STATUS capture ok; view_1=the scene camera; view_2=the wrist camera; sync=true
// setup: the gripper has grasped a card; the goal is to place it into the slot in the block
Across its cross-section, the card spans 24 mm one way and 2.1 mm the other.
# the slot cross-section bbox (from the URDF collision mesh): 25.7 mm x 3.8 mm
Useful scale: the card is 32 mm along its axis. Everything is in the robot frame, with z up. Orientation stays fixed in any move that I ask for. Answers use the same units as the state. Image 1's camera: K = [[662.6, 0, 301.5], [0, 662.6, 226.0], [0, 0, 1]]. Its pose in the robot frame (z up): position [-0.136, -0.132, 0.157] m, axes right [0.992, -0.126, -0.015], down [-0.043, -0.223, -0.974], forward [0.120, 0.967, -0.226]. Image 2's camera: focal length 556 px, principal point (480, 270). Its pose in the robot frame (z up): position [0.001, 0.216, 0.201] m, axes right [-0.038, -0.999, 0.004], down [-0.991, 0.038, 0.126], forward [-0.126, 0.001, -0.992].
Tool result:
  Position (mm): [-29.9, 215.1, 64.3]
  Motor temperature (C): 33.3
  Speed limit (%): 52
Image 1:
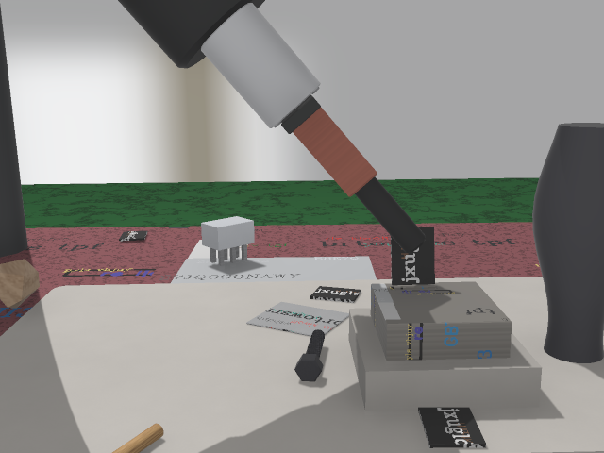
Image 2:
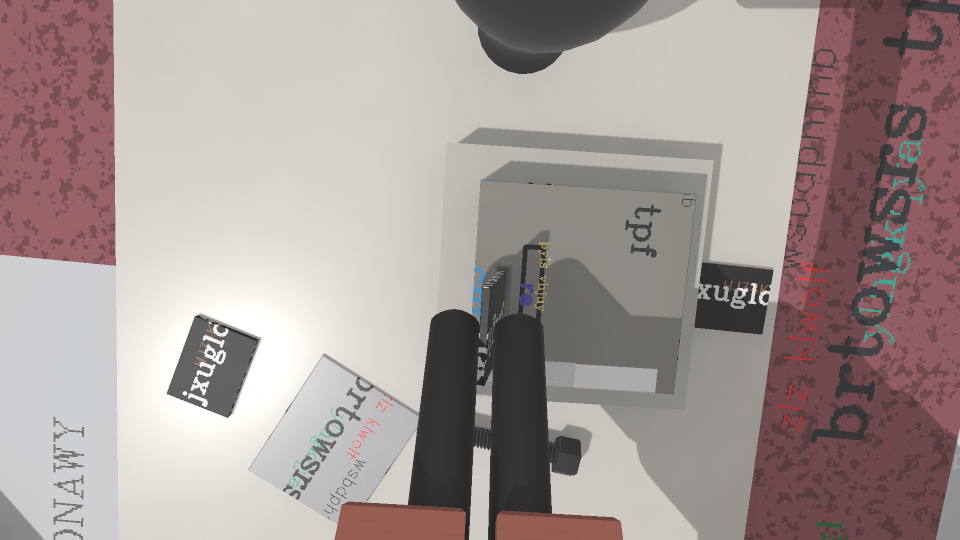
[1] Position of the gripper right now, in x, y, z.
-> [-29.9, 215.1, 64.3]

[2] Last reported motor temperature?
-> 33.3 C
